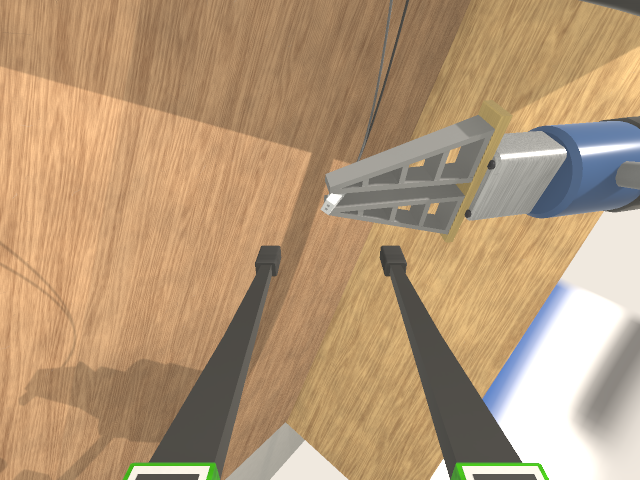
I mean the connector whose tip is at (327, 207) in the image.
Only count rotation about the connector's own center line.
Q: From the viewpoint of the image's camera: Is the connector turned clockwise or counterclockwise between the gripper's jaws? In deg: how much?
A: Clockwise, 20°
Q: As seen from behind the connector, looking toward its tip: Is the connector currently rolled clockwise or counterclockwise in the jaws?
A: Counterclockwise
